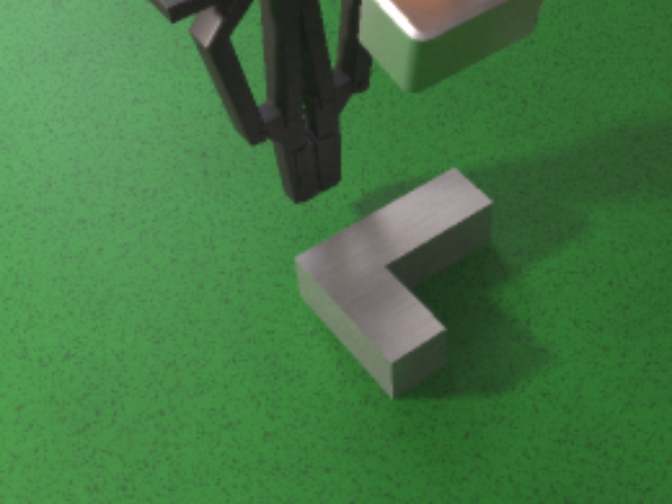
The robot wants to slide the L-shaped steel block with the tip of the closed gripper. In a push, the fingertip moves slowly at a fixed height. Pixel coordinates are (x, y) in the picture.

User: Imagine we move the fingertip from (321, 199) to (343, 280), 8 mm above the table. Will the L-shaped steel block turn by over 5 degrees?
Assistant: Yes.
